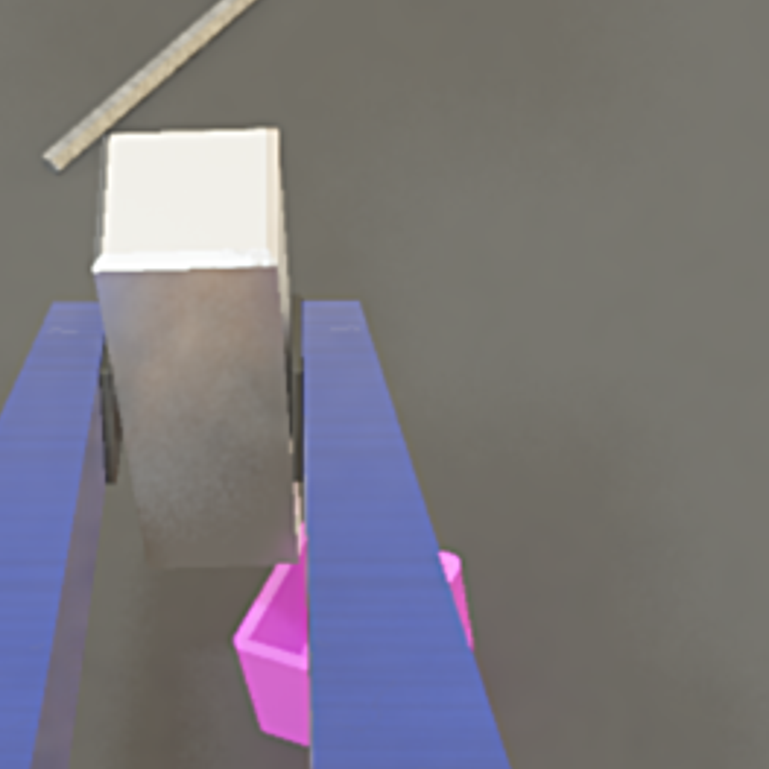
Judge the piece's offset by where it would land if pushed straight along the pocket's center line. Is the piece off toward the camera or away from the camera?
away from the camera
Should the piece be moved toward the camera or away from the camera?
toward the camera
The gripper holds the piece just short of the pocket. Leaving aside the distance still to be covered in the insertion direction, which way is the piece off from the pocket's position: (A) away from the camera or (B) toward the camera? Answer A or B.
A
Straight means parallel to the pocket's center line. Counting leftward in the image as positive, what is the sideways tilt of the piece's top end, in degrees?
-5°
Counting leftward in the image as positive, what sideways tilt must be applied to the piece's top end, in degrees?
5°
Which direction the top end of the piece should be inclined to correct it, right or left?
It should be inclined to the left.
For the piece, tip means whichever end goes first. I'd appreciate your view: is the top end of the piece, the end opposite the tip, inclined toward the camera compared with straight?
Yes
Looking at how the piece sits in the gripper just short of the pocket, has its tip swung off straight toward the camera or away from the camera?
Its tip has swung 7° away from the camera.
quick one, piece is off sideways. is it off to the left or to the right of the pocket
to the left
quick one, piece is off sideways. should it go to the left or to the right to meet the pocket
to the right
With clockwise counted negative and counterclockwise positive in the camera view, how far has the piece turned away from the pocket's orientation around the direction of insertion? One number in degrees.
+26°
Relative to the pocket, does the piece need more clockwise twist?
Yes.
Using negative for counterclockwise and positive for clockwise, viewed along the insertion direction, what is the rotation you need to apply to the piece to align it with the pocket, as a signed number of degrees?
+26°
